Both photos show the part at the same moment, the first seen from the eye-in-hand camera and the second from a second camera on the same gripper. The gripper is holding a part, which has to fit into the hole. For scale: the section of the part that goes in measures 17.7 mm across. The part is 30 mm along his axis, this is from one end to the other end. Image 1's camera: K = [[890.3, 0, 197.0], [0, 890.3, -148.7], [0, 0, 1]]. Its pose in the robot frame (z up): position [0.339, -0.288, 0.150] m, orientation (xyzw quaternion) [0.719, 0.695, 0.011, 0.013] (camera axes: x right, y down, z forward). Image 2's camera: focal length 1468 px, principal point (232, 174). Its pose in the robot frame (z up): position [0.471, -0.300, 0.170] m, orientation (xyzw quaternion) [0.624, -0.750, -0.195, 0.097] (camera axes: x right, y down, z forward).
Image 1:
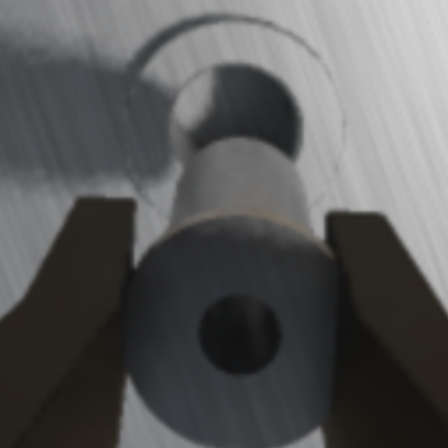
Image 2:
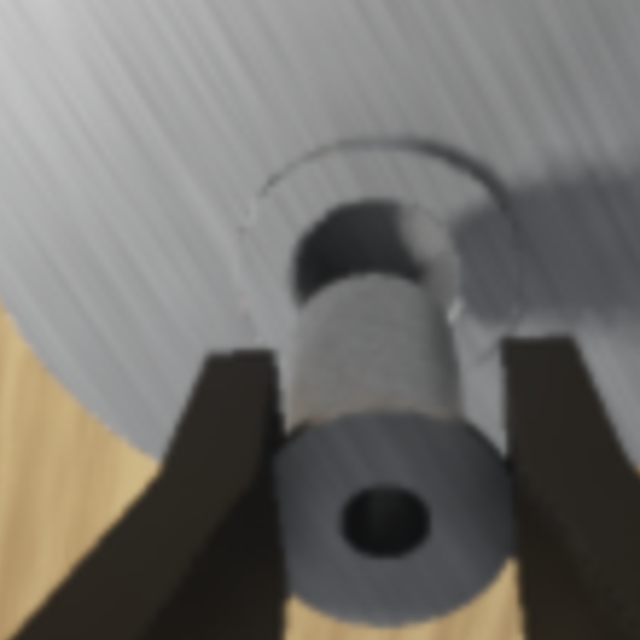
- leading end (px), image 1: (240, 204)
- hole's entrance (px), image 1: (234, 131)
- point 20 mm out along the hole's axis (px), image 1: (240, 183)
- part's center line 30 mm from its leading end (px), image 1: (239, 333)
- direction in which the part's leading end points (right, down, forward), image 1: [0.05, -0.03, 1.00]
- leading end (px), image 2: (372, 347)
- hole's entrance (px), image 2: (377, 278)
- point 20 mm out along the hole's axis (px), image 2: (376, 366)
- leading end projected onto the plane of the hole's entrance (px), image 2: (374, 259)
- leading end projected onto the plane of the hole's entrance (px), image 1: (234, 147)

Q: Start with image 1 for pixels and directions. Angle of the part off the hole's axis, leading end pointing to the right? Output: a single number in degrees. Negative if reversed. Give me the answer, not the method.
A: 2.8

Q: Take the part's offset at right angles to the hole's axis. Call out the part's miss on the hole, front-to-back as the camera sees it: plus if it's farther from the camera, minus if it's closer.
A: +3 mm

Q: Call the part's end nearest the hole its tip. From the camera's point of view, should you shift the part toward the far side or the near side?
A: The near side

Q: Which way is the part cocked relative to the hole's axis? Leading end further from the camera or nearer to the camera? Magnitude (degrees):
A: further, 0.4°
